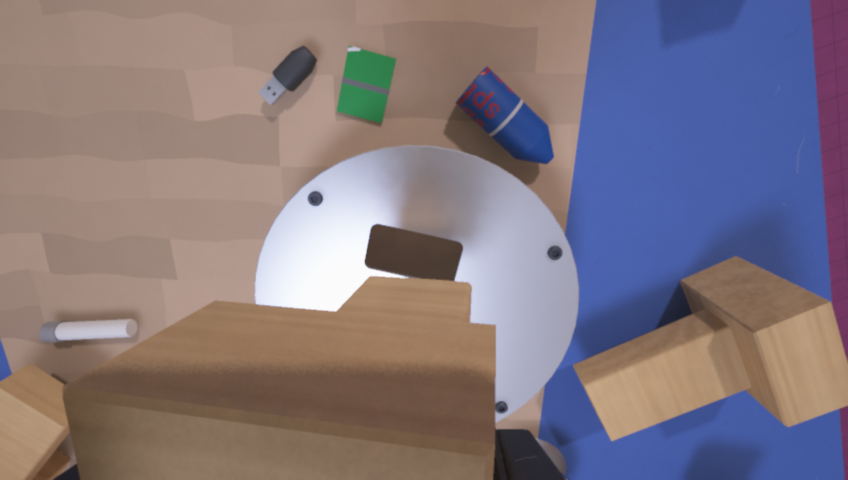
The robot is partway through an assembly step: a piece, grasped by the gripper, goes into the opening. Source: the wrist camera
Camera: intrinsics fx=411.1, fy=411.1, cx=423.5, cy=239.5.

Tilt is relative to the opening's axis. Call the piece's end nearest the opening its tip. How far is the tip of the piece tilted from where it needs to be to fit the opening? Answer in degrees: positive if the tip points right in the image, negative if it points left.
+9°
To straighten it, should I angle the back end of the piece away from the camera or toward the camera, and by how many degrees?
Away from the camera, 3 degrees
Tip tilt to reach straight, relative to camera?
3° toward the camera.
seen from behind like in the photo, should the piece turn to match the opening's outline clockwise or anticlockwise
clockwise
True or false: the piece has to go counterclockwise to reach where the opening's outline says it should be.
False.
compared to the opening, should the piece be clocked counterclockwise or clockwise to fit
clockwise
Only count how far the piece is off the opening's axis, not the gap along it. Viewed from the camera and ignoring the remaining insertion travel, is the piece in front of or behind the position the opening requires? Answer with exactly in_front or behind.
behind
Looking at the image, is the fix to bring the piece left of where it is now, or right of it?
The fix is to bring it left.
